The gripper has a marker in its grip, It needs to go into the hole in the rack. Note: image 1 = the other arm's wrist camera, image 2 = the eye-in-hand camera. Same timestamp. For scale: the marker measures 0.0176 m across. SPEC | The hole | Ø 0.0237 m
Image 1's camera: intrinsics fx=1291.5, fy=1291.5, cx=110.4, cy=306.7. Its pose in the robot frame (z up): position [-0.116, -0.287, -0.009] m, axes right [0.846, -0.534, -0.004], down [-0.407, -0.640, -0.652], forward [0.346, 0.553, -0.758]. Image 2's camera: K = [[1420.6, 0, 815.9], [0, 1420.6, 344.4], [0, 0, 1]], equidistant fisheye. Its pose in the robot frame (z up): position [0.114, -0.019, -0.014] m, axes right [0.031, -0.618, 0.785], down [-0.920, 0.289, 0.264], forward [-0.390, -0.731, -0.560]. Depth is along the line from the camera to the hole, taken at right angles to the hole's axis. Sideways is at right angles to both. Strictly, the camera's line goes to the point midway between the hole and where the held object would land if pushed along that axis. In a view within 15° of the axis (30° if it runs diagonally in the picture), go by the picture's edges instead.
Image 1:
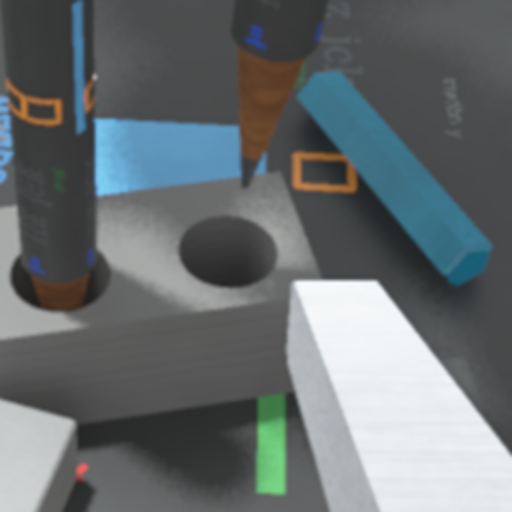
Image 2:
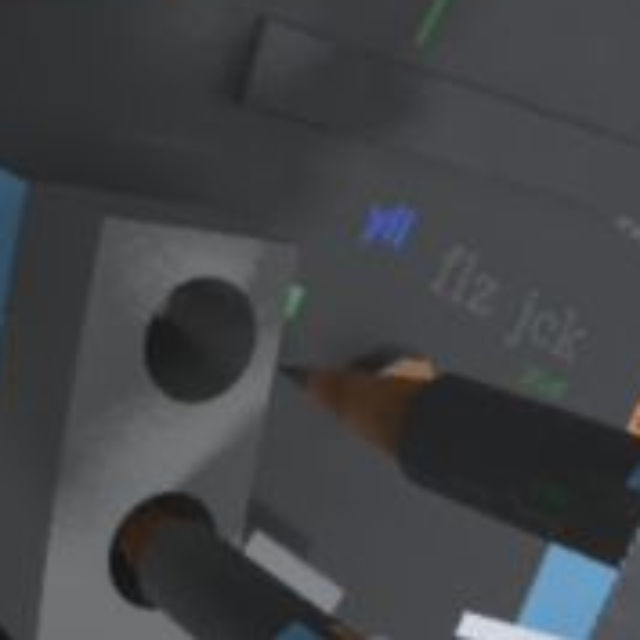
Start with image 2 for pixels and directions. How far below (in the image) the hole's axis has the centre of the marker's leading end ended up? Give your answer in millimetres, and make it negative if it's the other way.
-2.5
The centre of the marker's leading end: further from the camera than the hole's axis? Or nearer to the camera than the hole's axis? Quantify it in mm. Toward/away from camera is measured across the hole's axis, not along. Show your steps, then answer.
Image 2: leading end at (283, 369), hole at (201, 340)
Image 1: leading end at (245, 186), hole at (227, 251)
Let g be the gap along the axis, d the offset away from image 2's camera, and s the offset downward in image 2
s ≈ -2.5 mm
In image 2 it looks 14.5 mm out along the axis: 0.54 g + 0.84 d + 0.01 s = 14.5
In image 1 it looks 14.7 mm out along the axis: 0.69 g - 0.73 d + 0.02 s = 14.7
Solving: g = 23.6 mm, d = 2.1 mm
So: Further, 2.1 mm
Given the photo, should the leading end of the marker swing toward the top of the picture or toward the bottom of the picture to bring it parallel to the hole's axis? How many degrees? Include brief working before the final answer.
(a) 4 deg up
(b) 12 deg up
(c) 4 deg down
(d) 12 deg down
Leading end at (283, 369)
50 mm back along its center line: (477, 445)
If it were straight, that would be at (467, 466)
The difference has a component of 23.2 px toward the top of the picture
At about 7.0 px/mm, that's 23.2 / 7.0 = 3.3 mm
Its back end leans asin(3.3 / 50) = 4° that way, so its leading end points toward the bottom of the picture
So: a
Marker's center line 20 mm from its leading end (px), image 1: (258, 118)
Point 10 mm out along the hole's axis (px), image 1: (230, 221)
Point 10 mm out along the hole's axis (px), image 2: (228, 355)
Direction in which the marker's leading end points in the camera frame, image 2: [-0.81, -0.20, 0.55]
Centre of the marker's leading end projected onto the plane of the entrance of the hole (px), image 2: (215, 332)
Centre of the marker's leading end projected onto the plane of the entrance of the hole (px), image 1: (237, 258)
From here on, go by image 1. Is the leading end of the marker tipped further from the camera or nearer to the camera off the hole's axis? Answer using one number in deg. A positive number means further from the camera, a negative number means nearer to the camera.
0
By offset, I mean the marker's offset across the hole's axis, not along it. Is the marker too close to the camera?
Yes.
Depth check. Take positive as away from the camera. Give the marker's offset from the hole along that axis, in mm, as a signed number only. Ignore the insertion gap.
-2.0
